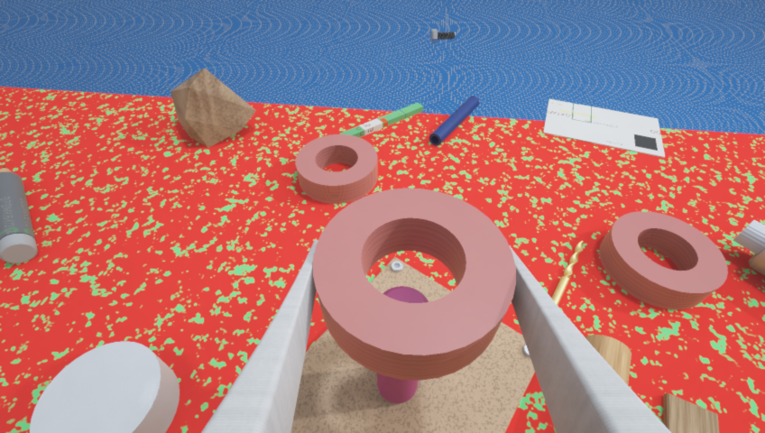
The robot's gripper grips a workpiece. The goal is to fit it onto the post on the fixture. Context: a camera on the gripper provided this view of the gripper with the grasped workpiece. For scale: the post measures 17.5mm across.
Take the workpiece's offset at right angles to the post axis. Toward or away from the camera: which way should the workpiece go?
Toward the camera
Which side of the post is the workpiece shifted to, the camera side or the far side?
The far side, 3.7 mm.
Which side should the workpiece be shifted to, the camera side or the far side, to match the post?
The camera side, 3.7 mm.
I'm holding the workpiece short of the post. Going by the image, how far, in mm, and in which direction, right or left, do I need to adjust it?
1.6 mm, left
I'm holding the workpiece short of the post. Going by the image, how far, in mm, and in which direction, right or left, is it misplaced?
1.6 mm, right
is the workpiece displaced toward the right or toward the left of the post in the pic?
toward the right
